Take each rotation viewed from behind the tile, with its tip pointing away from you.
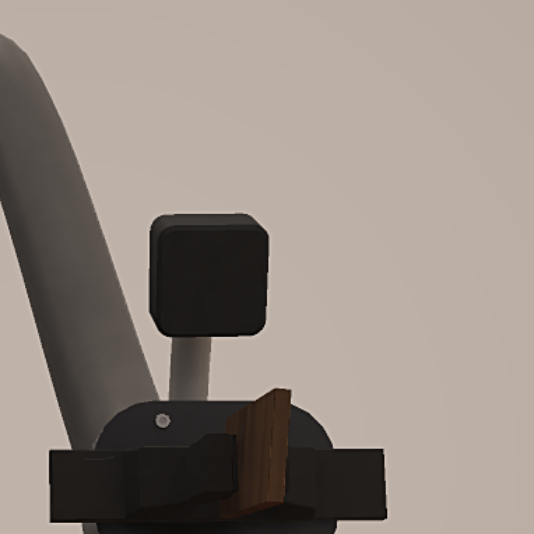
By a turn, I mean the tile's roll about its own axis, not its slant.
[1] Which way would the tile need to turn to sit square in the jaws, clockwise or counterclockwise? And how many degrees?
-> 5.6° clockwise
